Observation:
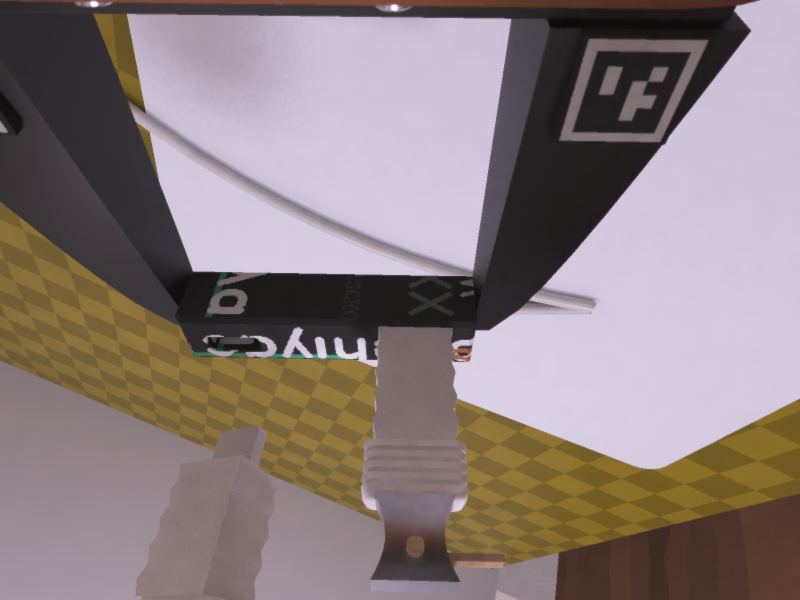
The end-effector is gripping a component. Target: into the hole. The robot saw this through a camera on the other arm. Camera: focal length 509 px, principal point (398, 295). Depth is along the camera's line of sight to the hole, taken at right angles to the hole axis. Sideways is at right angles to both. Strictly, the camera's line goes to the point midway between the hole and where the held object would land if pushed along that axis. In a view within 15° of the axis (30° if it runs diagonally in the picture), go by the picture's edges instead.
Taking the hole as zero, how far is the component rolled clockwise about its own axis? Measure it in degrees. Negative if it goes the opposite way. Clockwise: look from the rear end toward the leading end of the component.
-22

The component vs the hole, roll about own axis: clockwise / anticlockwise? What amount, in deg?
Anticlockwise, 22 degrees

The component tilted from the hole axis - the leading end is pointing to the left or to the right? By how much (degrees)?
Right, 2 degrees

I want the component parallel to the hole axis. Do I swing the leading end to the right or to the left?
Left

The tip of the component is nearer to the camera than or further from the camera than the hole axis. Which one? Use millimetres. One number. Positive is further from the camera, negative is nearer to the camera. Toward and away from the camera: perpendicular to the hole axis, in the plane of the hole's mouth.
15.7

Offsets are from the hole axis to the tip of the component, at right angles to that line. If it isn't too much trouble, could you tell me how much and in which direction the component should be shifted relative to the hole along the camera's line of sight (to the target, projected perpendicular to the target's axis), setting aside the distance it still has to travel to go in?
15.7 mm toward the camera

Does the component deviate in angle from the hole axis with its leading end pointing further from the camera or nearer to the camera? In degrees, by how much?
0 degrees

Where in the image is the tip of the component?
(243, 432)

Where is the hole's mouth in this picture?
(234, 344)

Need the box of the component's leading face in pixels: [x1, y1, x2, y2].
[221, 425, 266, 439]

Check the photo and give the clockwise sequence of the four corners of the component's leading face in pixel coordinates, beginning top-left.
(221, 431), (258, 425), (266, 433), (230, 439)

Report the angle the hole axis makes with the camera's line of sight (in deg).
55 degrees

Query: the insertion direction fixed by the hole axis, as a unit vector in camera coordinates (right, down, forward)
[0.02, -0.73, 0.68]

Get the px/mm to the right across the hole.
4.1

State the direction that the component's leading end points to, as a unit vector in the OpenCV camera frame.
[0.06, -0.72, 0.69]

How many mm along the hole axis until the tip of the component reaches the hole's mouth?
15.2 mm

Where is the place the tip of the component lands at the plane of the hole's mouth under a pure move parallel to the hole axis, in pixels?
(256, 382)
